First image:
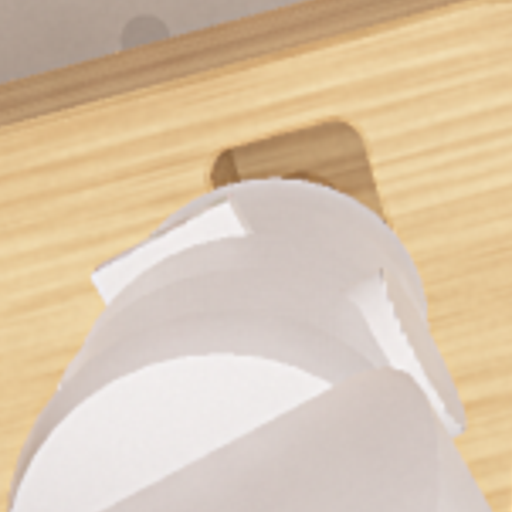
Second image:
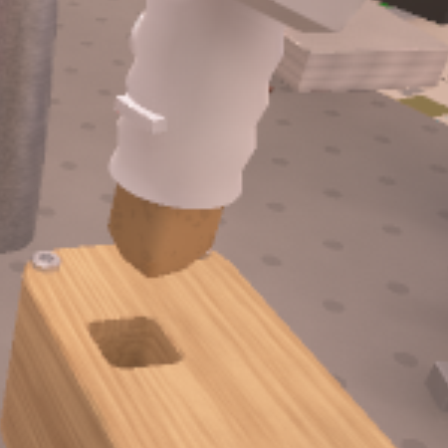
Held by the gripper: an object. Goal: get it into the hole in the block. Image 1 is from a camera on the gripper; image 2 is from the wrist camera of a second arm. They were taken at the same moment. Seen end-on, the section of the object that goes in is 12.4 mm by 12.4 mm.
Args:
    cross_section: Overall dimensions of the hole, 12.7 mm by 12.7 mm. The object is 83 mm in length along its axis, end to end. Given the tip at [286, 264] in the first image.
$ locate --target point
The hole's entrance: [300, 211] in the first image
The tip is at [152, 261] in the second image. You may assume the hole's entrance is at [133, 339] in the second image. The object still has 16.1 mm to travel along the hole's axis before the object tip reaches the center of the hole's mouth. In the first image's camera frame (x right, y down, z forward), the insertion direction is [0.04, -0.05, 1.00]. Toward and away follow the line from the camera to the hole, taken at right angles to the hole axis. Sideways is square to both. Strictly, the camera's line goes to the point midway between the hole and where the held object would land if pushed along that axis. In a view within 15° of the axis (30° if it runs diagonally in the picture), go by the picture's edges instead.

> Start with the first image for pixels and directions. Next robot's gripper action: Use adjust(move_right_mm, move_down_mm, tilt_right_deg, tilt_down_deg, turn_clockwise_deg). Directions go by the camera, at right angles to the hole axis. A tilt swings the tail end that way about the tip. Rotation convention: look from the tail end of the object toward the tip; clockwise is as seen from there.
adjust(0.0, 0.1, 0, 0, 14)
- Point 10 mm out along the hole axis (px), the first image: [292, 243]
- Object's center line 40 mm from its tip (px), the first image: [229, 496]
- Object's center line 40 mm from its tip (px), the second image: [215, 12]
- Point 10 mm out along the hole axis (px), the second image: [145, 292]
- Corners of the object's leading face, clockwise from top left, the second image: [117, 254], [156, 244], [188, 268], [148, 279]
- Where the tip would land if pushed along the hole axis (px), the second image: [132, 339]
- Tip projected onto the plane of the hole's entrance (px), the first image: [300, 210]
